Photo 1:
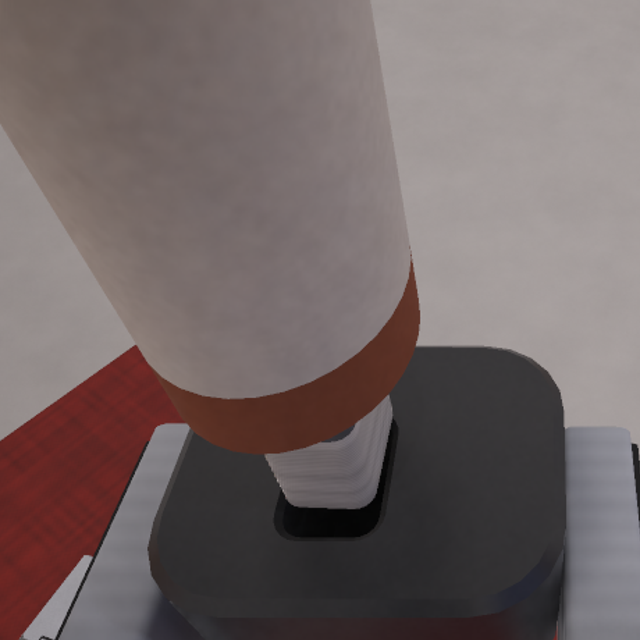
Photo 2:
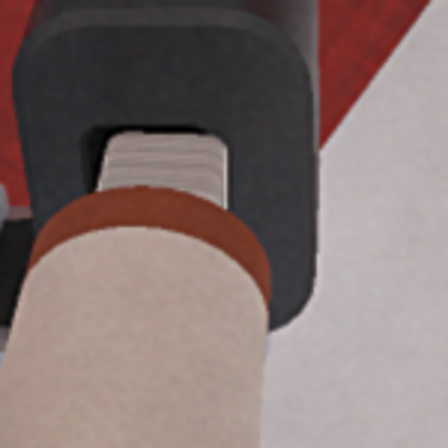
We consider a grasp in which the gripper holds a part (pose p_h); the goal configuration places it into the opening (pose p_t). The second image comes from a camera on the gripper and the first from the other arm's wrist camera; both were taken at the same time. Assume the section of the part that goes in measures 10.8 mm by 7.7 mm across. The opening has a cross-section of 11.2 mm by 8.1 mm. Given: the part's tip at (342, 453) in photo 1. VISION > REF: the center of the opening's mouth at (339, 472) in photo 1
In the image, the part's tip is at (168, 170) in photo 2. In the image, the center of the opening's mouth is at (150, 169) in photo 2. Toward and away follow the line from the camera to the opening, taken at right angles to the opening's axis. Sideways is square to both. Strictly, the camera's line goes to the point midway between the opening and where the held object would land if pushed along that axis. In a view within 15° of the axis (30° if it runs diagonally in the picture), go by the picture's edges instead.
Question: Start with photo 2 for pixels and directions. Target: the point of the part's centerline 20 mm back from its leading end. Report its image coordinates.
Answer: (147, 296)

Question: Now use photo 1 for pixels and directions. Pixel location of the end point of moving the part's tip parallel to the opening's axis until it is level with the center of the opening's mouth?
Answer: (343, 454)

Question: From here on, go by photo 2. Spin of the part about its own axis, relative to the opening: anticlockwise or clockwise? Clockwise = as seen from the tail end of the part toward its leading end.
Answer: Clockwise

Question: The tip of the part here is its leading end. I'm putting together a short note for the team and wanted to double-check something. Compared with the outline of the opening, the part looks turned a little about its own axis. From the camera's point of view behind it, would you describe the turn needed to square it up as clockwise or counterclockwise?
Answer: Counterclockwise

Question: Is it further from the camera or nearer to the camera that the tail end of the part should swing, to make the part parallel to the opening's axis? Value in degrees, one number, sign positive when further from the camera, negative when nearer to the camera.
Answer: 0

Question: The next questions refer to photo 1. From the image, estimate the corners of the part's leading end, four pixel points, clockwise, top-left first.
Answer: (316, 403), (394, 406), (372, 509), (285, 506)

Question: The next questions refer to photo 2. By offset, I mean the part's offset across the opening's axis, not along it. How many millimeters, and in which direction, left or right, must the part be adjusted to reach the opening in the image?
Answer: 1.7 mm, left

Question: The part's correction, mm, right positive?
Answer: -1.7 mm

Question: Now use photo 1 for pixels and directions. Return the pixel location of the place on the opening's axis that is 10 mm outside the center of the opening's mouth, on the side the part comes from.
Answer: (314, 407)

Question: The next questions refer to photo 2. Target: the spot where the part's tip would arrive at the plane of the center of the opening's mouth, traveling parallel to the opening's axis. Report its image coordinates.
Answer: (169, 169)

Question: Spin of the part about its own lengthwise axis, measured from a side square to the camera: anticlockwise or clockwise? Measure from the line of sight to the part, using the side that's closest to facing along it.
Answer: Anticlockwise

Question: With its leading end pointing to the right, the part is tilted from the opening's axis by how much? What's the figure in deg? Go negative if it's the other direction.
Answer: 0

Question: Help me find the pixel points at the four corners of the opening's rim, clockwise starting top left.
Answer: (83, 129), (208, 129), (214, 207), (93, 208)
